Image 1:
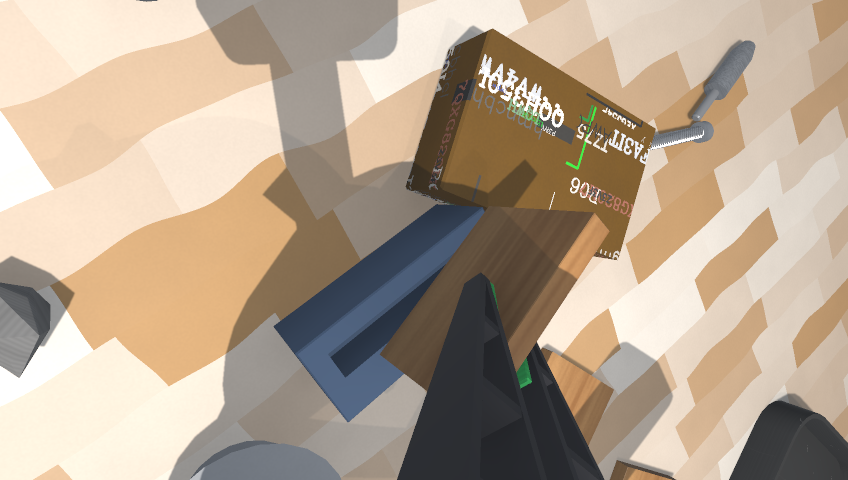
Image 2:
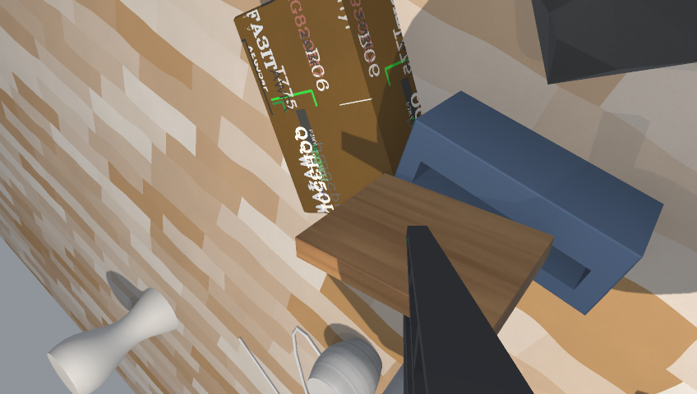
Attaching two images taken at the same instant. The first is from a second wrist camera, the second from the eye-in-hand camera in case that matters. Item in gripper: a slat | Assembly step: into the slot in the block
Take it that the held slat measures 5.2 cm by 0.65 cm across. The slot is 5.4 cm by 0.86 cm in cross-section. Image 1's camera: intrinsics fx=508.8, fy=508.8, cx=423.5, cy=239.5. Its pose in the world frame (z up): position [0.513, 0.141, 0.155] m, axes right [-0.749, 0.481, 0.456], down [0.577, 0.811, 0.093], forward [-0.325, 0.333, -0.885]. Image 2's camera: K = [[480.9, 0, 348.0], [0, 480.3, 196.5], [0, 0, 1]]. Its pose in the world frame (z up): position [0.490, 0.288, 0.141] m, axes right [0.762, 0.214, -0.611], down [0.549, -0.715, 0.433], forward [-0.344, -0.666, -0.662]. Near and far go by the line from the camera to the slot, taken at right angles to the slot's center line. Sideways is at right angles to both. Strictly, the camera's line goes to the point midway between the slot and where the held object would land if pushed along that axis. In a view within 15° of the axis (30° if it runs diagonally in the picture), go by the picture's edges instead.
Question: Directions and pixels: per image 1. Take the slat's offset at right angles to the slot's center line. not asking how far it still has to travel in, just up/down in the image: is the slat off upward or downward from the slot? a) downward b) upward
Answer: b

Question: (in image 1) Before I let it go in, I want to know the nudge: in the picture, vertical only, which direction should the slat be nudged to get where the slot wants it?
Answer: Down

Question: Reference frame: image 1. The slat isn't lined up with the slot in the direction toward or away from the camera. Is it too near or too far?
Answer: Too far

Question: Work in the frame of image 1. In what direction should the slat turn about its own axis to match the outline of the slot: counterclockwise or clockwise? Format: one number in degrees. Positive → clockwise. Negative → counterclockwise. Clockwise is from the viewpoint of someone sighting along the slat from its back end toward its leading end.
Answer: 15.7

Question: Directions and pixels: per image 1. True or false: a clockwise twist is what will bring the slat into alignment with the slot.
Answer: True

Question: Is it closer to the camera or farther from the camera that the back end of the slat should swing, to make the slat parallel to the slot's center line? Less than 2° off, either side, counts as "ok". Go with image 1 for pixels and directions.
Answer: ok
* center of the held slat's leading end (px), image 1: [443, 283]
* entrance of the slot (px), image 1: [414, 302]
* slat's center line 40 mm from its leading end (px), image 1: [536, 316]
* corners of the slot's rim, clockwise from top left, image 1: [327, 354], [476, 235], [488, 258], [345, 377]
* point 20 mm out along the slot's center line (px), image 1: [449, 319]
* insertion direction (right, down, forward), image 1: [-0.46, -0.09, 0.89]
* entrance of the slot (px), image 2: [493, 222]
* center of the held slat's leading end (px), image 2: [460, 210]
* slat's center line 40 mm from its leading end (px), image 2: [380, 289]
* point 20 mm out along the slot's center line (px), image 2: [461, 259]
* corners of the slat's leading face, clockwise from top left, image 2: [385, 172], [554, 235], [549, 255], [384, 190]
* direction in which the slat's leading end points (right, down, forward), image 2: [0.61, -0.43, 0.66]
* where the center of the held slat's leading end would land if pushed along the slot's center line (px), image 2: [465, 205]
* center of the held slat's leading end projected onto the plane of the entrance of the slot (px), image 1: [437, 281]

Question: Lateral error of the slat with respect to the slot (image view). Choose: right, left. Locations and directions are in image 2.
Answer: Left

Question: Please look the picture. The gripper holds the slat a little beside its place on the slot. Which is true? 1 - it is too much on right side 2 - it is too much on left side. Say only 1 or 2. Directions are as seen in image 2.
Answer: 2
